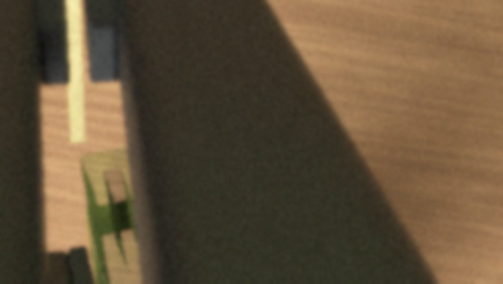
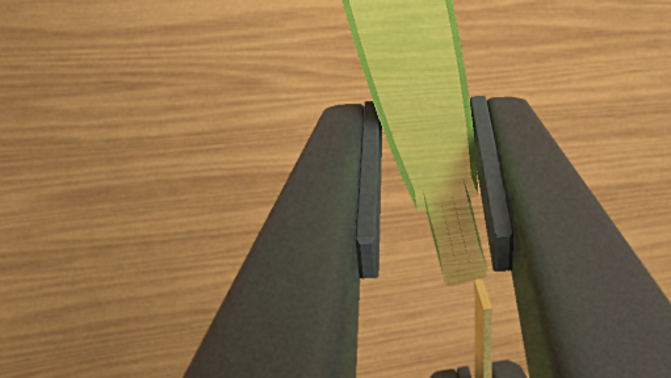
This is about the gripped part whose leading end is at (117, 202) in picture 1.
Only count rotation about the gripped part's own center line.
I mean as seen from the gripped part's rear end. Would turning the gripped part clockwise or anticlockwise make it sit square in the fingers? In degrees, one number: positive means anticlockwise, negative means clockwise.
-2
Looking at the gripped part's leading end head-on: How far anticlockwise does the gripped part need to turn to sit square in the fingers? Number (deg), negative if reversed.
+2
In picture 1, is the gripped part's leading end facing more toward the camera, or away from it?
Toward
